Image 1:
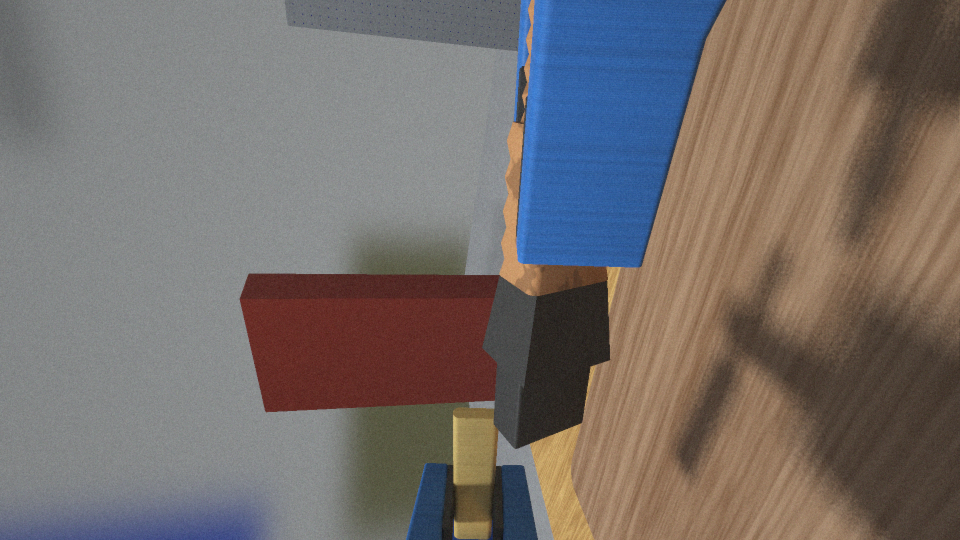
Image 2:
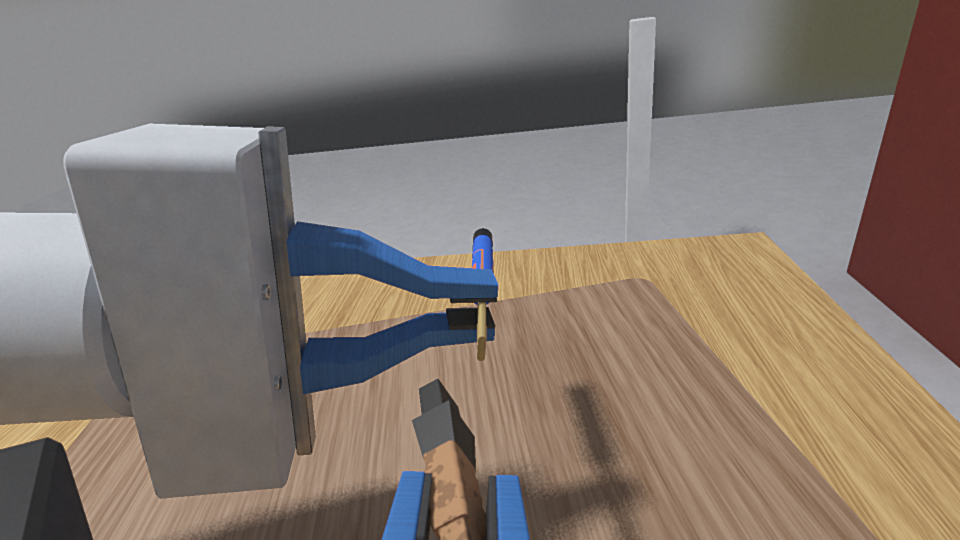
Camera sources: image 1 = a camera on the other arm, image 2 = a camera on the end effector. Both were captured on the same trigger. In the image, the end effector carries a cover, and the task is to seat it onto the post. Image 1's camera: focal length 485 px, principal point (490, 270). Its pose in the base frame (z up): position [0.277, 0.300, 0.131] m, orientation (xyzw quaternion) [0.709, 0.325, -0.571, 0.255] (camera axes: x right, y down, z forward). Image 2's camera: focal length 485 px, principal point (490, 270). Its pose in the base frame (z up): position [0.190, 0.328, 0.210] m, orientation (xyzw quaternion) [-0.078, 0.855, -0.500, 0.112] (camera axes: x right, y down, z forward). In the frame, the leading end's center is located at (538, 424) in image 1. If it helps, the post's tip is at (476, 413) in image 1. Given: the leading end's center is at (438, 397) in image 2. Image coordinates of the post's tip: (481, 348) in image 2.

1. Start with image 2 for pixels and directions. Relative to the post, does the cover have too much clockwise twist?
No.

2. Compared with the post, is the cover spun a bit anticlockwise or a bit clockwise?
anticlockwise

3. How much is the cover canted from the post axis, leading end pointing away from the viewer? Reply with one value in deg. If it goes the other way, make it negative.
0

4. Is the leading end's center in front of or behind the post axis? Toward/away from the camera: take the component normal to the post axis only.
behind

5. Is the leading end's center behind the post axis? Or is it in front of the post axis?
behind

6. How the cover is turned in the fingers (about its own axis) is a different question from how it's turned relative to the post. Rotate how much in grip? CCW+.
-30°

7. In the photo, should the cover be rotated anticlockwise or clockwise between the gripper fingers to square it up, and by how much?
It should be rotated 30° clockwise between the fingers.

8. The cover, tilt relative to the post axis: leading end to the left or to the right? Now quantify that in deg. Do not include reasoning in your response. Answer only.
11° left

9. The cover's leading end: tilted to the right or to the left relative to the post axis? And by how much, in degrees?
11° left

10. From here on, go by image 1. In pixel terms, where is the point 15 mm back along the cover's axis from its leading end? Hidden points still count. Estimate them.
(546, 347)

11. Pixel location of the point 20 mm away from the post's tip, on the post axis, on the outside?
(478, 339)

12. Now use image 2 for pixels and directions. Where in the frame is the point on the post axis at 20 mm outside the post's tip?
(481, 386)

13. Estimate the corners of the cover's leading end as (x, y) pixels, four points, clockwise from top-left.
(417, 388), (438, 377), (458, 407), (439, 417)

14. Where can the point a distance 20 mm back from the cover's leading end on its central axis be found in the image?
(446, 444)

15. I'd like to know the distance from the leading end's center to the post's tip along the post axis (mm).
12.8

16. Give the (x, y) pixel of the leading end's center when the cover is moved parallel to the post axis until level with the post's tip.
(442, 373)

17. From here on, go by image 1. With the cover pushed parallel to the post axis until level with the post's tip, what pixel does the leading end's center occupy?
(531, 470)
